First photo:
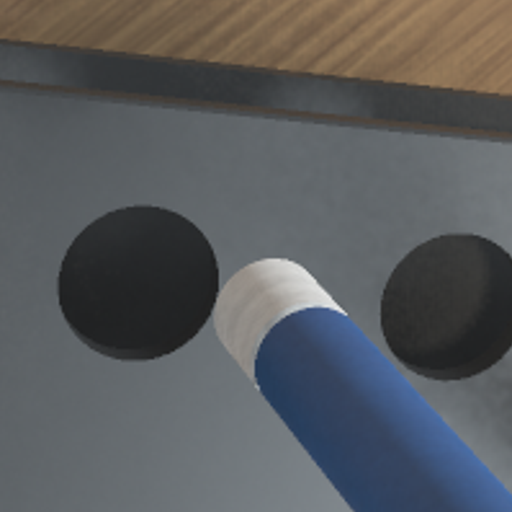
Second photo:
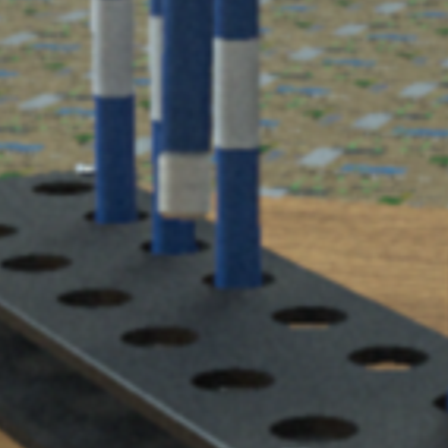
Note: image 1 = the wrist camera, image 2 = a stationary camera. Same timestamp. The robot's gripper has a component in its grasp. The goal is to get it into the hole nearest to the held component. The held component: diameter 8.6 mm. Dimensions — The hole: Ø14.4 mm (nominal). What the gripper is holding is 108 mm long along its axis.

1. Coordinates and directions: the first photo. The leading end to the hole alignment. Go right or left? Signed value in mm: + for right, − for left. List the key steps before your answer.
Leading end at (263,305), hole at (139,283)
Gap along the axis ≈ 27.9 mm
Pushed straight in, it lands at (199,219)
Its miss has a component of 62.4 px right
Scale that way ≈ 11.19 px/mm
Offset = 62.4 / 11.19 = 5.6 mm
=> -5.6
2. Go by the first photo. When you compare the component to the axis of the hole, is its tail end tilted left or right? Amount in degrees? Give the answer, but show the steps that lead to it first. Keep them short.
Leading end at (263,305)
30 mm back along its center line: (405,473)
If it were straight, that would be at (356,430)
The difference has a component of 50.5 px right
At about 14.56 px/mm, that's 50.5 / 14.56 = 3.5 mm
Its tail end leans asin(3.5 / 30) = 7° that way, so its leading end points left
=> Right, 7°
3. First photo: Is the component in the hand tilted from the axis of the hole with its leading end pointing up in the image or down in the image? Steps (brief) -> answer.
Leading end at (263,305)
30 mm back along its center line: (405,473)
If it were straight, that would be at (356,430)
The difference has a component of 51.2 px down in the image
At about 14.12 px/mm, that's 51.2 / 14.12 = 3.6 mm
Its tail end leans asin(3.6 / 30) = 7° that way, so its leading end points up in the image
=> Up
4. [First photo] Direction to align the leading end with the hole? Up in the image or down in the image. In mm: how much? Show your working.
Leading end at (263,305), hole at (139,283)
Gap along the axis ≈ 27.9 mm
Pushed straight in, it lands at (199,219)
Its miss has a component of 59.3 px up in the image
Scale that way ≈ 10.8 px/mm
Offset = 59.3 / 10.8 = 5.5 mm
=> Down, 5.5 mm
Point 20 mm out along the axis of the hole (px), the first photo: (177,350)
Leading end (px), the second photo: (184,217)
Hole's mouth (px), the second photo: (232,380)
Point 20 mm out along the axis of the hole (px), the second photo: (231,264)
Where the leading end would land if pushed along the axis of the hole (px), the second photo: (186,378)
